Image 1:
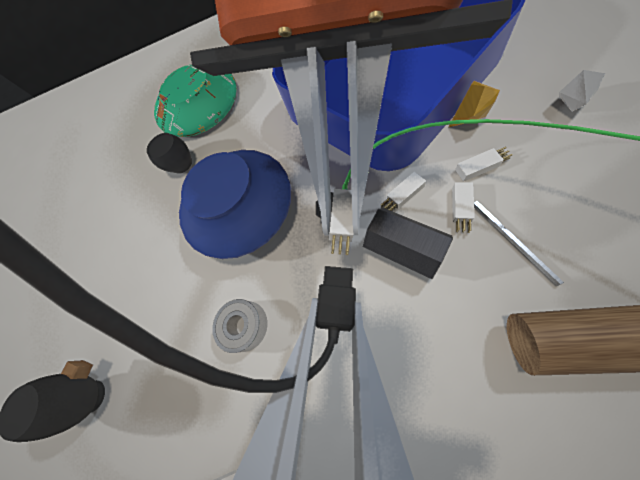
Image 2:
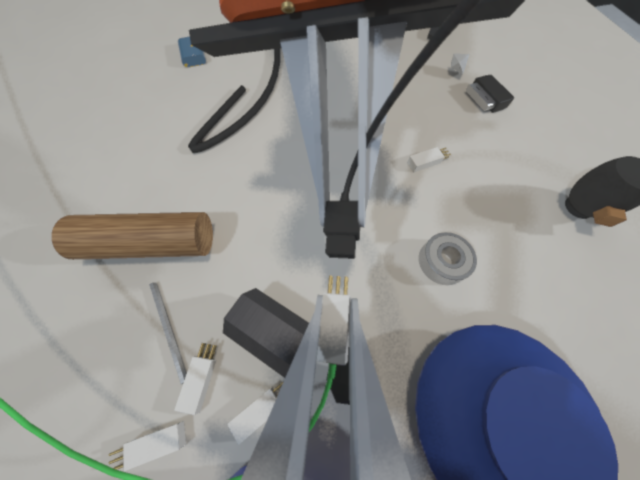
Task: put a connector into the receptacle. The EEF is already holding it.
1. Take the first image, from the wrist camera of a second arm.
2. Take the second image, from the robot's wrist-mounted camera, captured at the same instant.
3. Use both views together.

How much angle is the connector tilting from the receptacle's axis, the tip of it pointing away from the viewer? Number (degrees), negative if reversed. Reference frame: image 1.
0
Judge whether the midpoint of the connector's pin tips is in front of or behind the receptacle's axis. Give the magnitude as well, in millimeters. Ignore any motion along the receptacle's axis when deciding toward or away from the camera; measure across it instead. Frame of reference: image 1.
0 mm
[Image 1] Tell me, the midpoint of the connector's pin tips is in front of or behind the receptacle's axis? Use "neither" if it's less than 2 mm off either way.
neither
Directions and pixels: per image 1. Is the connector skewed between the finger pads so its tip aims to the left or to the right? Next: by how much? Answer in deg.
0 degrees
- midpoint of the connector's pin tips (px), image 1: (339,252)
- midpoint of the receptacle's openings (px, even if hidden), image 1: (338,270)
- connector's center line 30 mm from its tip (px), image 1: (343,201)
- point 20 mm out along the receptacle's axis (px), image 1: (341,232)
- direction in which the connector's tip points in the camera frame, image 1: [-0.10, 0.87, -0.48]
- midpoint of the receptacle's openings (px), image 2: (340,256)
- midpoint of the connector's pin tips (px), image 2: (338,276)
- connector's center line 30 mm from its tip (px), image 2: (333,348)
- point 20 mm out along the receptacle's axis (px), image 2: (337,301)
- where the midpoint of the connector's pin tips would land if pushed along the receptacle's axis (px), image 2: (340,256)
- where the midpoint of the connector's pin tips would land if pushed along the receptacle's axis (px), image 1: (338,270)
